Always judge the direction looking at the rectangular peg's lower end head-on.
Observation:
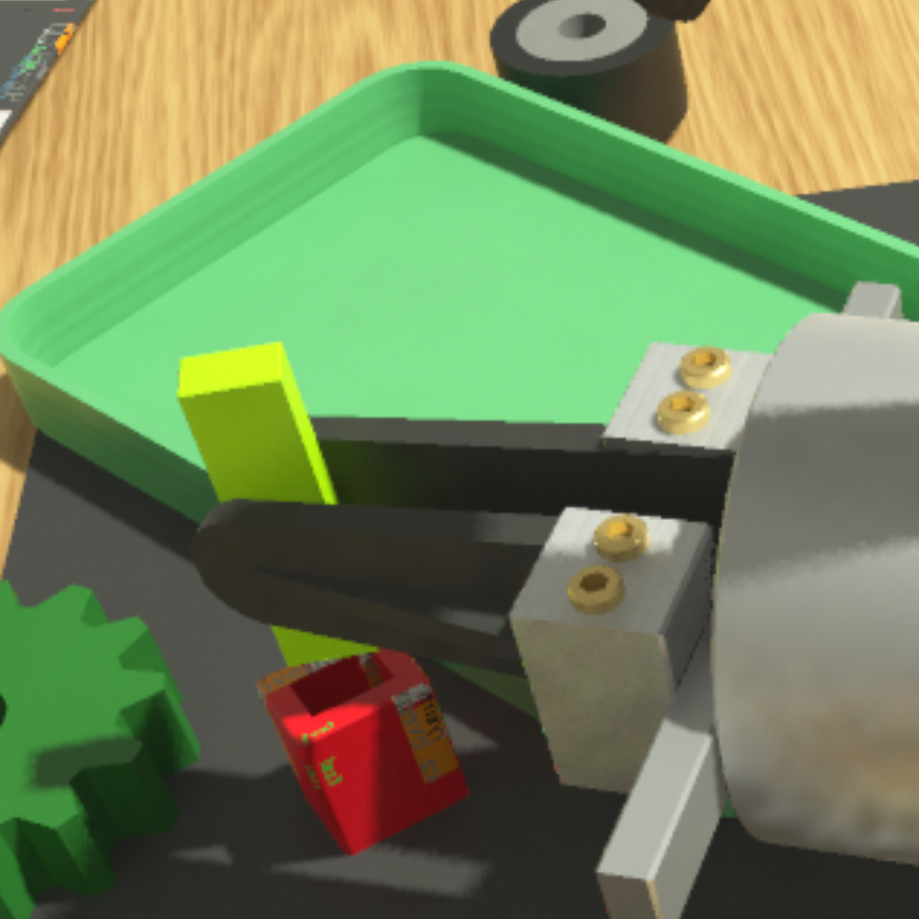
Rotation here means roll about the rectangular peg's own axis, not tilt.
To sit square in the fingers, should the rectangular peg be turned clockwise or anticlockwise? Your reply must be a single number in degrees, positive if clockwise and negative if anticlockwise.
-24.9
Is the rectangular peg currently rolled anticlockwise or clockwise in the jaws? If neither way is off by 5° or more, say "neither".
Clockwise
